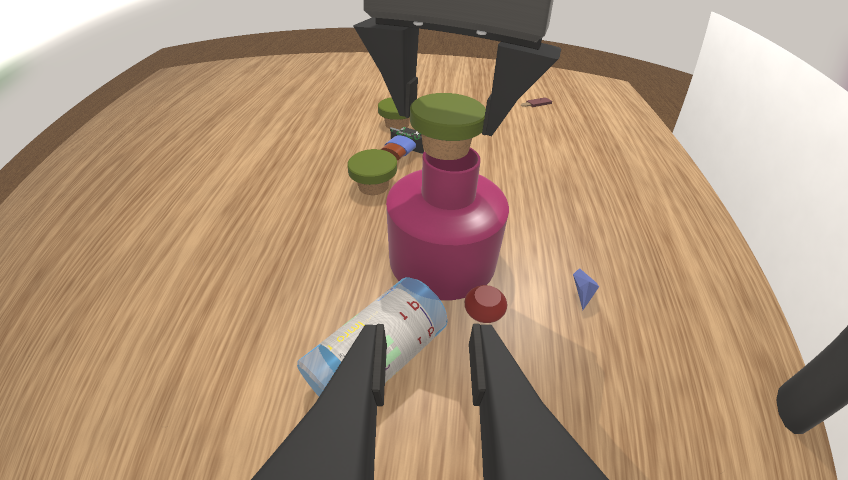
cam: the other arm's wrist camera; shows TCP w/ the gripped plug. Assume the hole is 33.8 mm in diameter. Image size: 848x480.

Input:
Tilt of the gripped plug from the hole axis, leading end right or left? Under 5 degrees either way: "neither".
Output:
neither
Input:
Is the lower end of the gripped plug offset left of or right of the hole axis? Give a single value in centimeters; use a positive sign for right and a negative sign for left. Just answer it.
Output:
-0.41
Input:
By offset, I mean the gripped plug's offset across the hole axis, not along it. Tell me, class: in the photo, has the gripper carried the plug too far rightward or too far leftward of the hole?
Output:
It has carried it too far leftward.
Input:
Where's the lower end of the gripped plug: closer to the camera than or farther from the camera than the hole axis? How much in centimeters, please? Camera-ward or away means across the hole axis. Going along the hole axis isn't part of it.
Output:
0.57 cm farther
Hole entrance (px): (451, 156)
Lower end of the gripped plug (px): (446, 147)
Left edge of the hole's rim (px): (425, 154)
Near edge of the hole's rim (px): (450, 171)
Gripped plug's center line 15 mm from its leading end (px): (447, 127)
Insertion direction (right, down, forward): [-0.02, 0.72, 0.70]
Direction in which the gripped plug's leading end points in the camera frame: [-0.03, 0.71, 0.71]
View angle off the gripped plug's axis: 59 degrees
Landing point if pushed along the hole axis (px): (445, 151)
